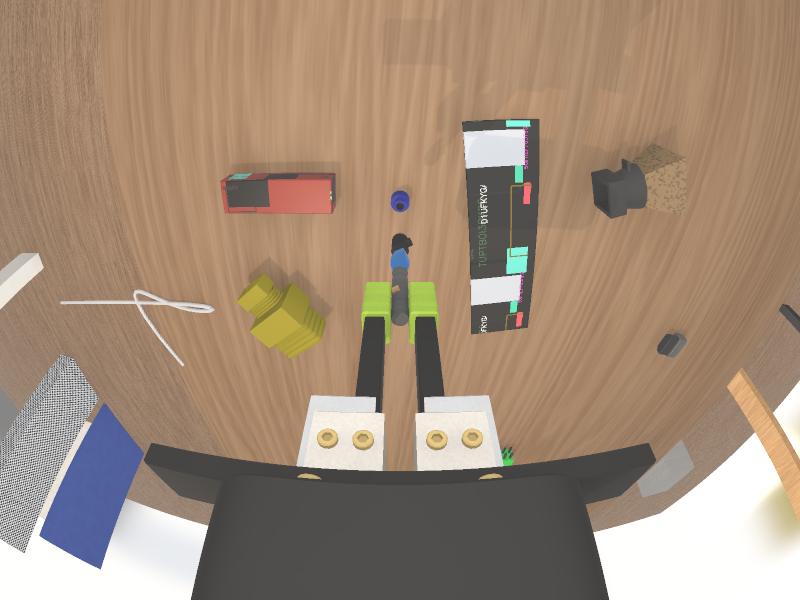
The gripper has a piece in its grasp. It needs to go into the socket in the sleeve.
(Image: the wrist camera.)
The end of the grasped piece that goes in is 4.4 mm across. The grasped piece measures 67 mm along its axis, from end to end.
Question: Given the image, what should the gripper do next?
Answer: It's lined up and straight, so push it straight in.
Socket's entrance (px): (400, 206)
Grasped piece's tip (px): (400, 236)
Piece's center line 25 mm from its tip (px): (400, 260)
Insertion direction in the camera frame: [0.00, -0.58, 0.81]
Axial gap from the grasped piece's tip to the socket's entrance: 42.2 mm
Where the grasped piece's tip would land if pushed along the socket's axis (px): (400, 206)
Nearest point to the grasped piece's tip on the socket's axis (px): (399, 235)
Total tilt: 0°
